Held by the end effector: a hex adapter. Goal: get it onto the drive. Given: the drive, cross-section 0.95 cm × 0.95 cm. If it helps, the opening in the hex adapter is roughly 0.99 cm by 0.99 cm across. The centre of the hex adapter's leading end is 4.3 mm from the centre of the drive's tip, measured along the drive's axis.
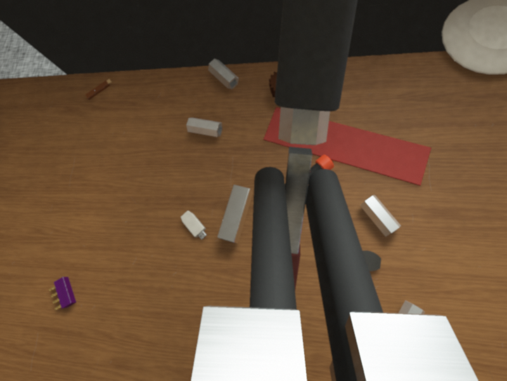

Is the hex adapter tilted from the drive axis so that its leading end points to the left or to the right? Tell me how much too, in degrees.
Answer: 2 degrees right

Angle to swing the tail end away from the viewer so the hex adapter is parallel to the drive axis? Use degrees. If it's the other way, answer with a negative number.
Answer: -5

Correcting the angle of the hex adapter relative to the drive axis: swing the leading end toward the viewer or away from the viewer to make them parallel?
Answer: Away
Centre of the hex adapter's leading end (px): x=302, y=140
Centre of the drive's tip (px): x=300, y=150
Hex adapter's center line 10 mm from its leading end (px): x=304, y=115
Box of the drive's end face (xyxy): [288, 146, 312, 155]
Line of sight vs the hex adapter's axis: 80 degrees
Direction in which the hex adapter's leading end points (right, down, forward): [-0.05, 0.94, 0.33]
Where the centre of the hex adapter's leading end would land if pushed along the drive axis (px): x=300, y=151
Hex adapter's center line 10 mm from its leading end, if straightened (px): x=305, y=115
